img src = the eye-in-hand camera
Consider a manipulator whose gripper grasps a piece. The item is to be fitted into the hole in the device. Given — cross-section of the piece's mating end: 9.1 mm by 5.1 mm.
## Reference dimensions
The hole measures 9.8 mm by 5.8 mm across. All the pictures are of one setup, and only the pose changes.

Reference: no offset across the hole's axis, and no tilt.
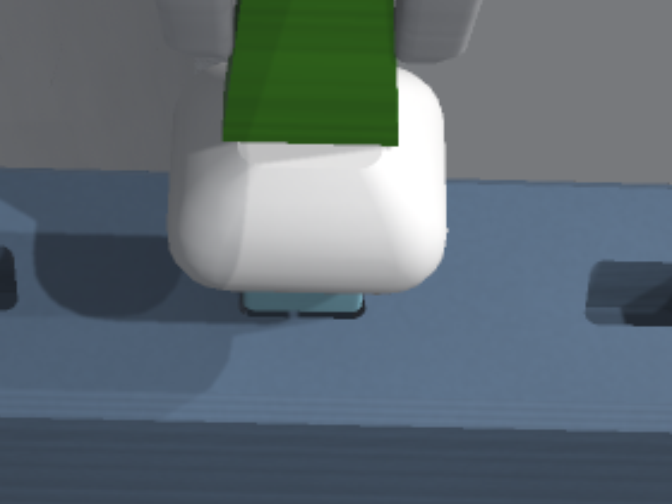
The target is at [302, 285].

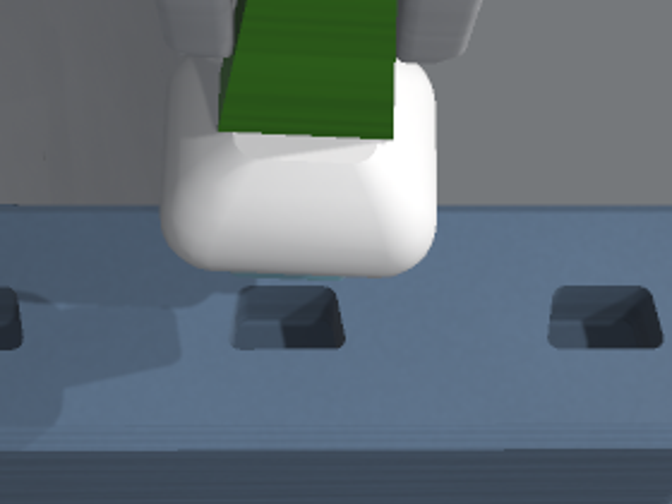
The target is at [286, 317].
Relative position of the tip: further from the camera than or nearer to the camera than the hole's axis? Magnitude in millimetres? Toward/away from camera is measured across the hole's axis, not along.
further, 1.4 mm
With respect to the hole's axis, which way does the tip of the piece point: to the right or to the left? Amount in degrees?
left, 2°
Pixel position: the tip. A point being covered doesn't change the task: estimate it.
[287, 251]
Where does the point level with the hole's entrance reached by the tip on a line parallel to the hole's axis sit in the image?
[285, 301]

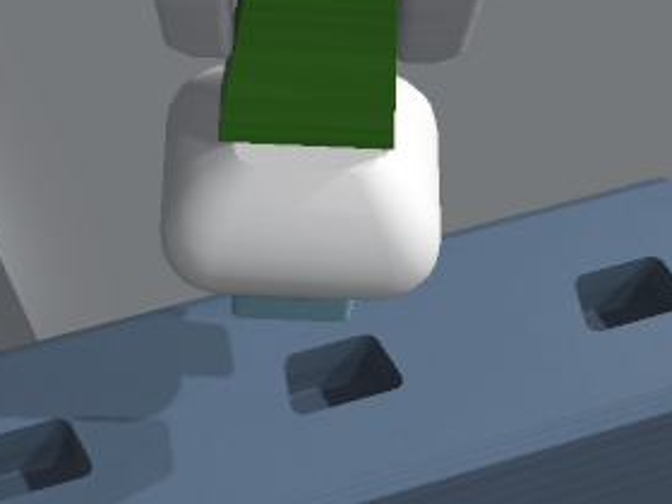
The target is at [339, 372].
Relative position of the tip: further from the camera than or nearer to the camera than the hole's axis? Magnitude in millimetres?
further, 0.3 mm
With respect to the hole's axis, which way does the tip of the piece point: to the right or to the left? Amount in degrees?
0°
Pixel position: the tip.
[290, 293]
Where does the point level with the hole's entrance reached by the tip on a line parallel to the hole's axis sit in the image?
[284, 362]

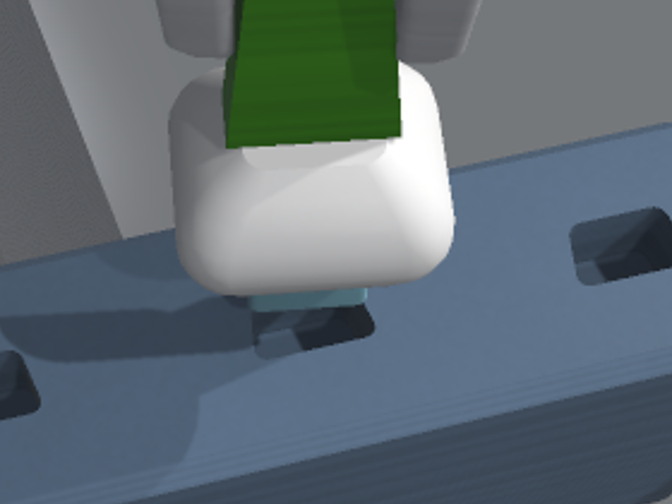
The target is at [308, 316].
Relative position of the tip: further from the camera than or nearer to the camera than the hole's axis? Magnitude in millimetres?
further, 1.4 mm
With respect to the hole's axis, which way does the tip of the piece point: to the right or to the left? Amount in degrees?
right, 1°
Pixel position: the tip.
[305, 281]
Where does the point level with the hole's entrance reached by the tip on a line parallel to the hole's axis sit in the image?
[303, 300]

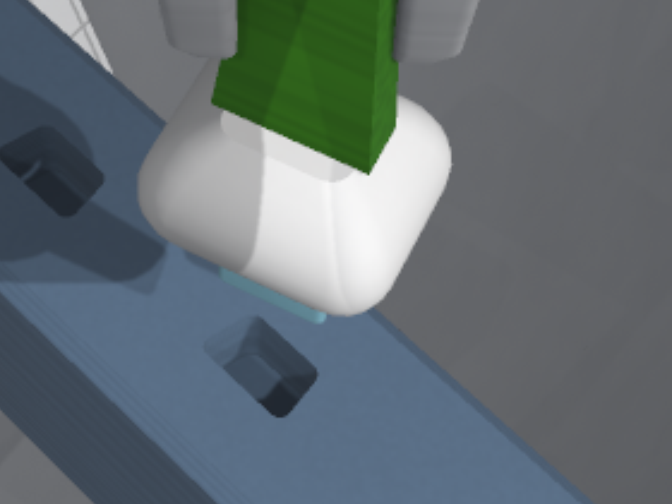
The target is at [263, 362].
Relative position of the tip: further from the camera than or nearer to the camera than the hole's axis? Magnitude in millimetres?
further, 1.3 mm
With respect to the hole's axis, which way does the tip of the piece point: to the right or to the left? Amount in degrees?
left, 2°
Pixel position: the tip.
[282, 278]
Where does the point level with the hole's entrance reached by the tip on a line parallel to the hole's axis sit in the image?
[278, 350]

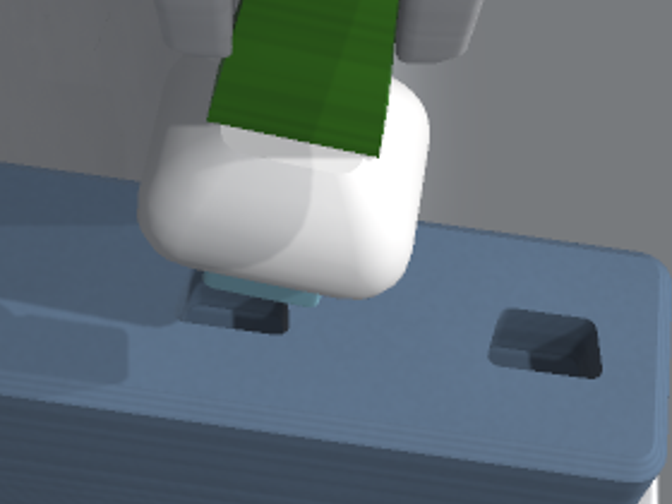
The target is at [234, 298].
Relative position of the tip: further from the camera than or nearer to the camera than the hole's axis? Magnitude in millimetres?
nearer, 3.5 mm
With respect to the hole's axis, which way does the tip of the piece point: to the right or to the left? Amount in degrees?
left, 4°
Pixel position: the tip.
[264, 270]
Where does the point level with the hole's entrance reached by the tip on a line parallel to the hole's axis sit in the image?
[259, 336]

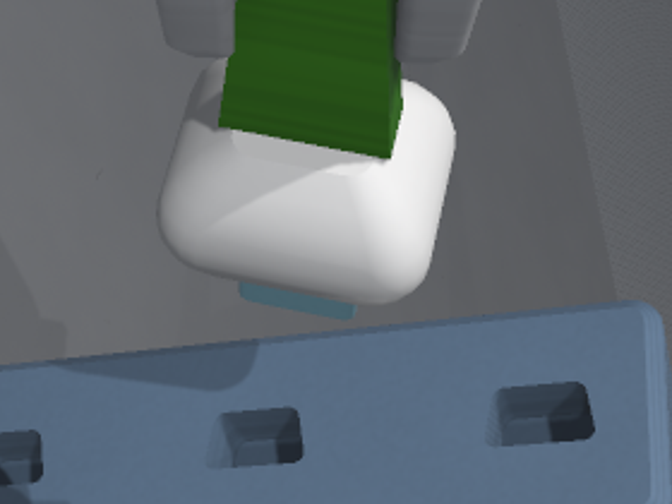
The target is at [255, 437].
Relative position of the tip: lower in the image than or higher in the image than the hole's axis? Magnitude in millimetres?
higher, 0.4 mm
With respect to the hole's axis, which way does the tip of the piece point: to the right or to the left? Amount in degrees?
left, 18°
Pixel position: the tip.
[302, 284]
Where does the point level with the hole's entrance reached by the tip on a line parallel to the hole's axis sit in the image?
[382, 417]

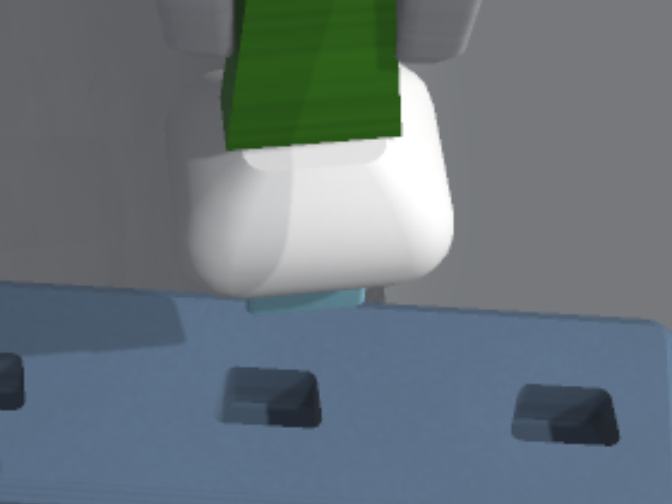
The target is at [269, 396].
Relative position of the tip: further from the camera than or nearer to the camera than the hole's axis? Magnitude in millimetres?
nearer, 0.9 mm
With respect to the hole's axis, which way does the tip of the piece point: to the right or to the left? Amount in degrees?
0°
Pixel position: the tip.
[302, 284]
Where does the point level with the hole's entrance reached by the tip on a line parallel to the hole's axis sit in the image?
[296, 406]
